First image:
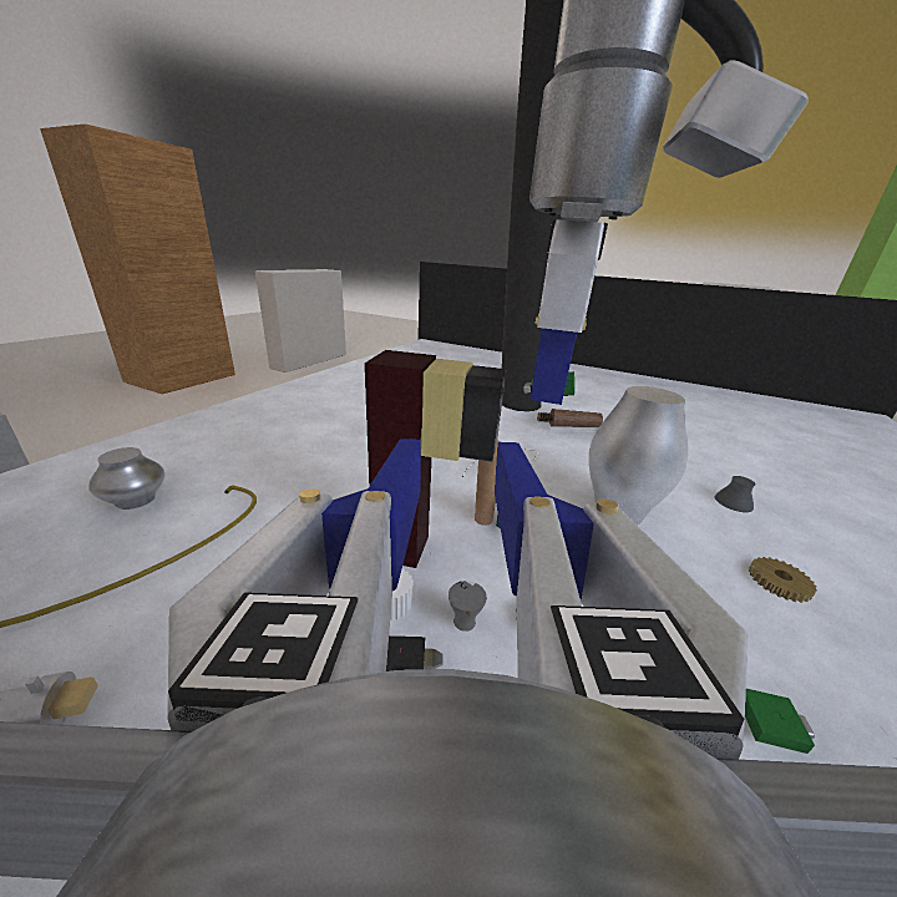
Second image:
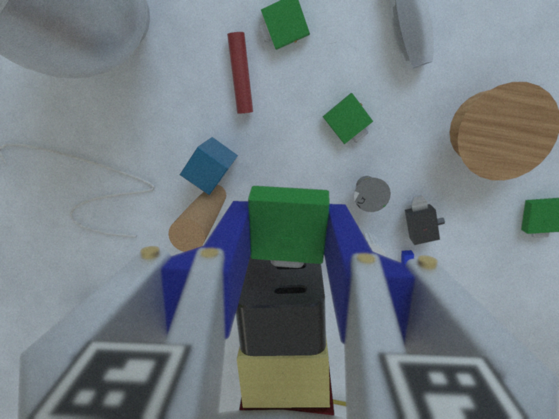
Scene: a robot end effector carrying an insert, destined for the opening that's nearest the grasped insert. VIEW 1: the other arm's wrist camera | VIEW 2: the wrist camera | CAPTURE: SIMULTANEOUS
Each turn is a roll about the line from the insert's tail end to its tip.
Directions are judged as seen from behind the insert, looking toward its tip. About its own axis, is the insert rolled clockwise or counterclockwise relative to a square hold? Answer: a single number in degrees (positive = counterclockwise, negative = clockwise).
-3
